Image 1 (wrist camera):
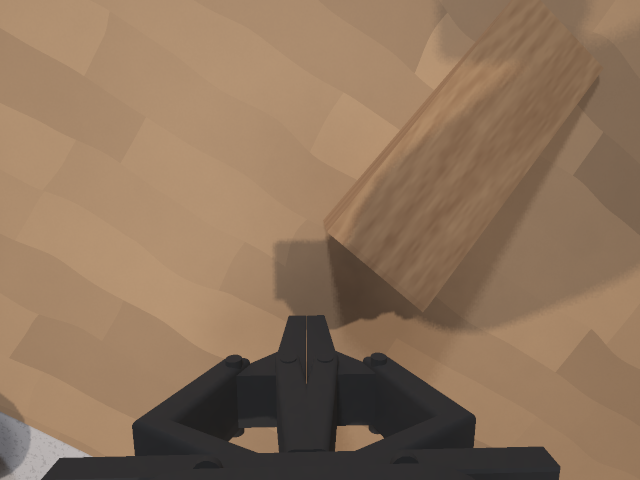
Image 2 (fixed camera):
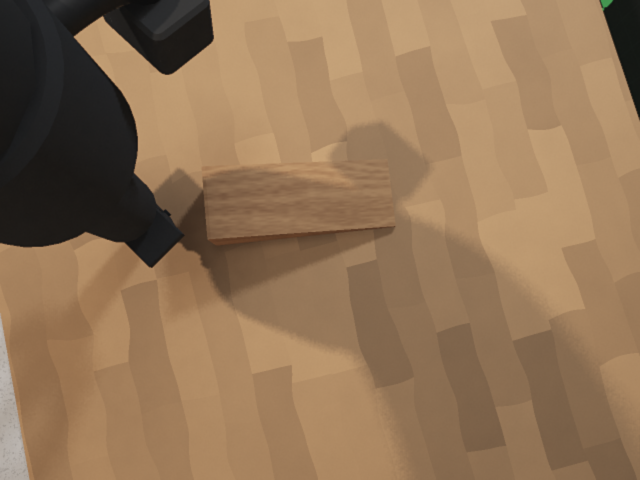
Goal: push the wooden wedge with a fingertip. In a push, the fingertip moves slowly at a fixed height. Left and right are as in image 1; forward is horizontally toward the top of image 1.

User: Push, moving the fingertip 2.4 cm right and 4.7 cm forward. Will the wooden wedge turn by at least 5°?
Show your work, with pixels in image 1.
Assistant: The push goes from [306, 334] to [371, 213].
In image 1, it goes mostly up.
The center of mass is at [439, 177]. Projected to the push's height, it's at [444, 177].
The push's line passes left of the center of mass.
Pushing up, left of the center of mass, turns it clockwise.
Answer: Yes

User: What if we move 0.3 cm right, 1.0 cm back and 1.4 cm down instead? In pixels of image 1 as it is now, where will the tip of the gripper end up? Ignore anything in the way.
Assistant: [313, 342]

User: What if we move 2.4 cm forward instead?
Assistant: [306, 275]

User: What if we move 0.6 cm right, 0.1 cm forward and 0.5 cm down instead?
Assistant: [322, 326]

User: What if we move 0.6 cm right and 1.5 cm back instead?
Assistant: [323, 369]
